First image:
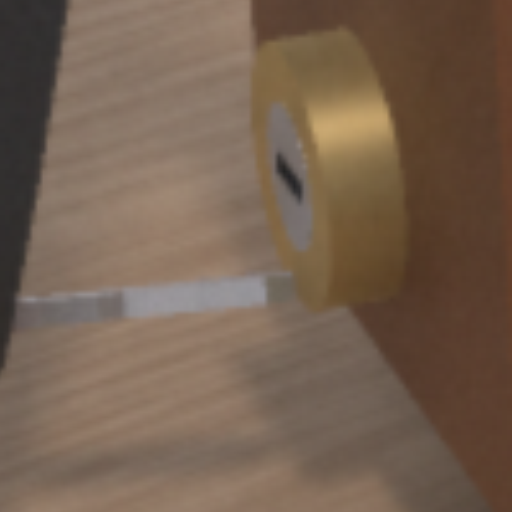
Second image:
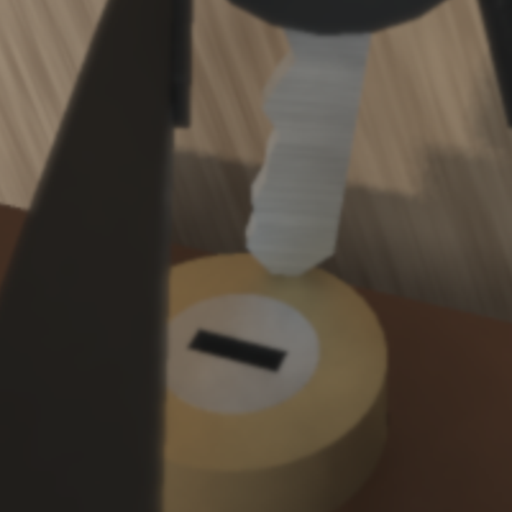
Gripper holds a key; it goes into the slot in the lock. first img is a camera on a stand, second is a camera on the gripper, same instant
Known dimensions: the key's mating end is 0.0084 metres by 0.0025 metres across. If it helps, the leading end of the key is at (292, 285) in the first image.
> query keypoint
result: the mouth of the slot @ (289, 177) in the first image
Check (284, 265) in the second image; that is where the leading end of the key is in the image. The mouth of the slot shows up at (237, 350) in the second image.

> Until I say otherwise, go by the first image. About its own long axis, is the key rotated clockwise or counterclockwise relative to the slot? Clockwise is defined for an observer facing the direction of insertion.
Counterclockwise
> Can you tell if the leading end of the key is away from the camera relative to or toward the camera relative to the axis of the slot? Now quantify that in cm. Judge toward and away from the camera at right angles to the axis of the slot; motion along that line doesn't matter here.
0.53 cm away
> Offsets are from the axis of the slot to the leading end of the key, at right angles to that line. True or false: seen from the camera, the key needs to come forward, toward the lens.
True
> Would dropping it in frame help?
No
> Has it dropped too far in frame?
Yes
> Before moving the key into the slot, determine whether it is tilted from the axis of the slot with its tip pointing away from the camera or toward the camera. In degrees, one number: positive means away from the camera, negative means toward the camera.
-8
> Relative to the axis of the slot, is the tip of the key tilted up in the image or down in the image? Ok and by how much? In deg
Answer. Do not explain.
5 deg down
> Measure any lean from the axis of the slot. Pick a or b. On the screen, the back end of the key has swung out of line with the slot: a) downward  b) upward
b
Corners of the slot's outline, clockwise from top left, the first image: (276, 147), (301, 182), (303, 208), (277, 172)
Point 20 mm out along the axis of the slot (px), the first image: (85, 214)
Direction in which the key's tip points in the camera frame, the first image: [0.98, -0.11, 0.13]
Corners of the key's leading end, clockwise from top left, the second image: (271, 254), (297, 256), (298, 275), (271, 273)
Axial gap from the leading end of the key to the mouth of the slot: 0.04 cm
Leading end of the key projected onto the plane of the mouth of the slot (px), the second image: (284, 268)
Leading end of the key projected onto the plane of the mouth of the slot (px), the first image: (296, 285)
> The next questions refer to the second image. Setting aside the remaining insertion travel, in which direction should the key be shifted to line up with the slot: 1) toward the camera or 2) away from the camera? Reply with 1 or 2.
1
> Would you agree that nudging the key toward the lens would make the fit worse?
No
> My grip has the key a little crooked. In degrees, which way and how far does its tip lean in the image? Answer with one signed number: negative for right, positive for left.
8°
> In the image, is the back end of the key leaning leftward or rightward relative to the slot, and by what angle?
Rightward, 8°
